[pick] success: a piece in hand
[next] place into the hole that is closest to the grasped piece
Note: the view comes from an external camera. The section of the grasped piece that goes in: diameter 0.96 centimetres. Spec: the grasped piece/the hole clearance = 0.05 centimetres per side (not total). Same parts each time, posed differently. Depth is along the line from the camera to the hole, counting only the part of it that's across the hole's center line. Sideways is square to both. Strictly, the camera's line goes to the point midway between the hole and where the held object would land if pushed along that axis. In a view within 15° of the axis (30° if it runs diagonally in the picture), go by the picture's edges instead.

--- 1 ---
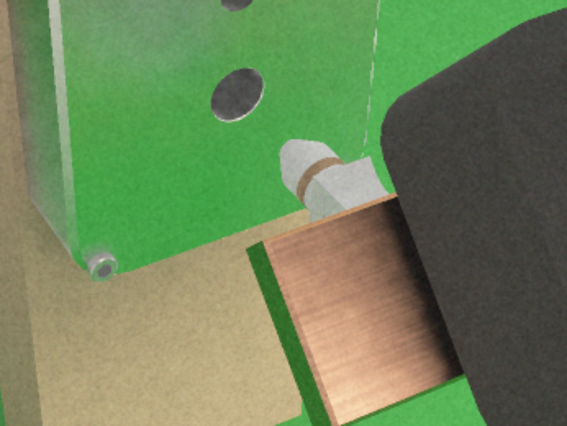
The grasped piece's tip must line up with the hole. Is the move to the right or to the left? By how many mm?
0.0 mm
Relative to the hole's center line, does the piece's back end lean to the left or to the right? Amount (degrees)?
0 degrees
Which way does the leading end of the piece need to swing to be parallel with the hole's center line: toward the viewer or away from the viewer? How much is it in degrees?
0 degrees
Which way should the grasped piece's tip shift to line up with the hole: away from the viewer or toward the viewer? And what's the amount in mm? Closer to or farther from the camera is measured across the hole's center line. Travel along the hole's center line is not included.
0.0 mm
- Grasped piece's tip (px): (290, 150)
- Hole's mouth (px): (237, 95)
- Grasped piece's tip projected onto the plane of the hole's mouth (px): (237, 95)
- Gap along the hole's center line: 18.5 mm

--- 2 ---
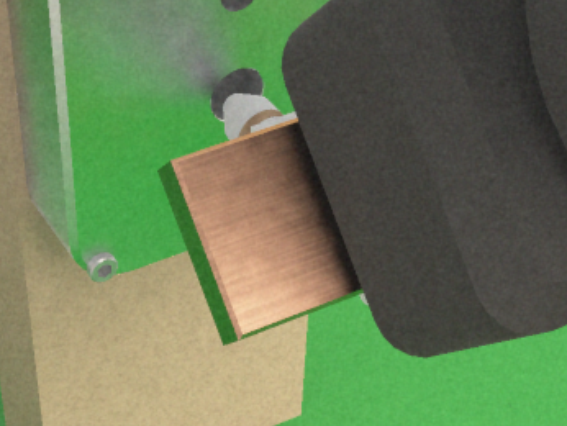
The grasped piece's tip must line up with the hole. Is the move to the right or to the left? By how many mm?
1.6 mm right
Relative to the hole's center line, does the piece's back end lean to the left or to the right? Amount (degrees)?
0 degrees
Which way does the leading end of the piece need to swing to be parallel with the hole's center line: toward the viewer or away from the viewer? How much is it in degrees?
0 degrees
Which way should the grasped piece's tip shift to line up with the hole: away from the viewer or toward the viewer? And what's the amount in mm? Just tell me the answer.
2.0 mm away
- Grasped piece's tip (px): (234, 104)
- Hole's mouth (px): (237, 95)
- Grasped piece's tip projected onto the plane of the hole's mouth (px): (225, 95)
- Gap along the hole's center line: 2.9 mm

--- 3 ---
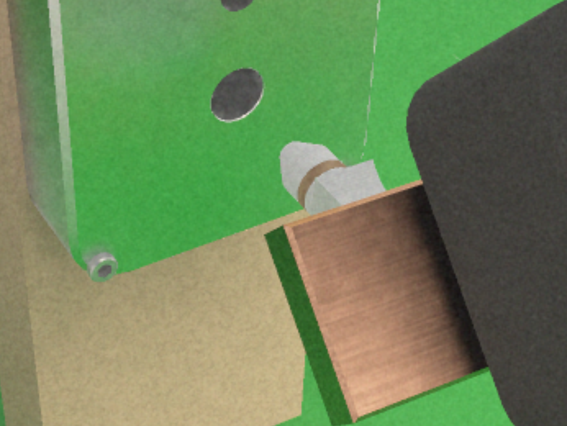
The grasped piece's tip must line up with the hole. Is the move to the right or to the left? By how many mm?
0.3 mm right
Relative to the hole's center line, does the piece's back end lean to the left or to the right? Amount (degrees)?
0 degrees
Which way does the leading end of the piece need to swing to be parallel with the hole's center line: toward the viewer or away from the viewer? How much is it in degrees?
0 degrees
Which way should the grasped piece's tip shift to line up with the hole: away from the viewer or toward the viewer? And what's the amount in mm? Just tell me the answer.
2.4 mm away
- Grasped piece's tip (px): (291, 152)
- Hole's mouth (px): (237, 95)
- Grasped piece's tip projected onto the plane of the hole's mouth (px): (229, 89)
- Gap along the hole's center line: 21.1 mm
